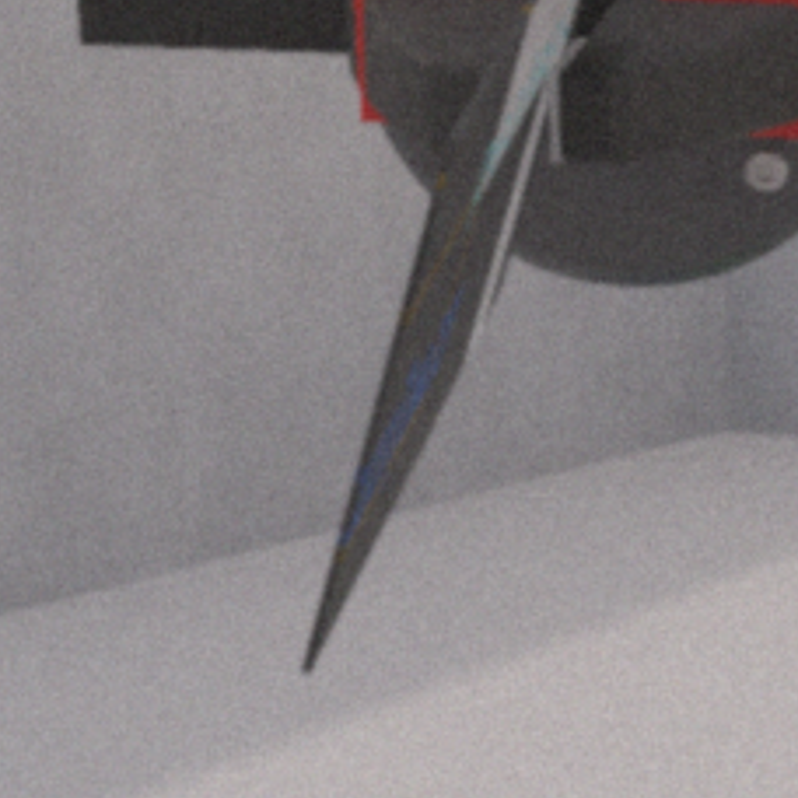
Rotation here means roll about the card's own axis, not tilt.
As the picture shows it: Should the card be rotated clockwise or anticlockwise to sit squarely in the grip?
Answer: anticlockwise
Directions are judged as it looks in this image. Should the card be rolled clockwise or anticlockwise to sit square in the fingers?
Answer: anticlockwise
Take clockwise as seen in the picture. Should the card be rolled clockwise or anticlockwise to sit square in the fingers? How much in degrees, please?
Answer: anticlockwise, 18.2°
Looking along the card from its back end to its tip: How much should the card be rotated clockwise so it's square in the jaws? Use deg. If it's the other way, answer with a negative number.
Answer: 18.2
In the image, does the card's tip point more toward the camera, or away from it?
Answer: toward
